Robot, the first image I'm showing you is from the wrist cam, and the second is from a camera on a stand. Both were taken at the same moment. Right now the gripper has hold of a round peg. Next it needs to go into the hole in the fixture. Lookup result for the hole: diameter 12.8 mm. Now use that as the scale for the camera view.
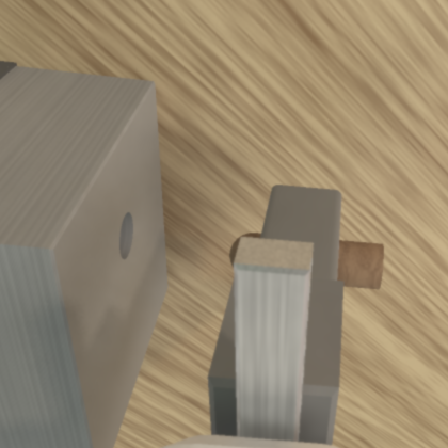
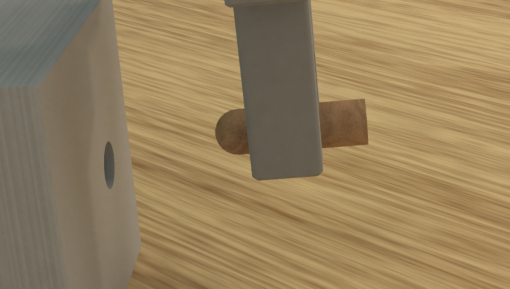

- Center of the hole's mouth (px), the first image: (126, 235)
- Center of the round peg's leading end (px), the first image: (230, 253)
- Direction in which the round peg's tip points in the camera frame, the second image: [-0.99, 0.08, 0.07]
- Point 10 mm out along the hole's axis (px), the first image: (164, 239)
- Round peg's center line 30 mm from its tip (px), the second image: (329, 124)
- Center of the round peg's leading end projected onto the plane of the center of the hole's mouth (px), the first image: (118, 243)
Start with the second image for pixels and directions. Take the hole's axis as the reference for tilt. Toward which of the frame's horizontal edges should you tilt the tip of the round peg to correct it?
Toward the top edge
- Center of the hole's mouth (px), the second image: (109, 165)
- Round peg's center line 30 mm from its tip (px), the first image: (344, 263)
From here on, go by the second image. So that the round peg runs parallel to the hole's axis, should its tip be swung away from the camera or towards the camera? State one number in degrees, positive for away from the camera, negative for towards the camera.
1
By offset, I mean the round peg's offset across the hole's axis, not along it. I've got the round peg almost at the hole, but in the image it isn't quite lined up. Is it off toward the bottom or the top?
top
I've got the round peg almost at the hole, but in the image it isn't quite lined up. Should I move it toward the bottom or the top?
bottom
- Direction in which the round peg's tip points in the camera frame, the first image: [-1.00, -0.09, -0.02]
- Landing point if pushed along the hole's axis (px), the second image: (108, 137)
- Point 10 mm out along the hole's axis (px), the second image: (146, 164)
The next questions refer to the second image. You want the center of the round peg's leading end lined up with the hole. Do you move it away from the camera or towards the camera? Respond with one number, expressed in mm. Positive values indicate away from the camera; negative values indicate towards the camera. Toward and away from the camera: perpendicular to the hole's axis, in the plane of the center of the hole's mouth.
0.2
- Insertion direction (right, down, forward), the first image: [-0.99, -0.09, -0.07]
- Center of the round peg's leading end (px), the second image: (215, 133)
